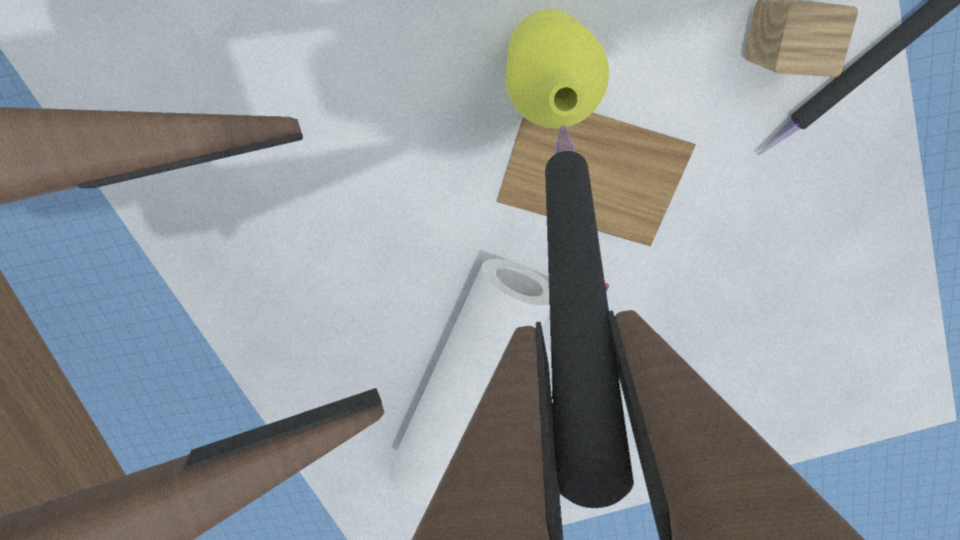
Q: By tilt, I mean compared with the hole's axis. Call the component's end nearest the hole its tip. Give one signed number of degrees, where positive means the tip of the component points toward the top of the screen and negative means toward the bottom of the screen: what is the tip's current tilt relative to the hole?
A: 12
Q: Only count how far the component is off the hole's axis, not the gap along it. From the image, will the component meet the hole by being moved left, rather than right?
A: No
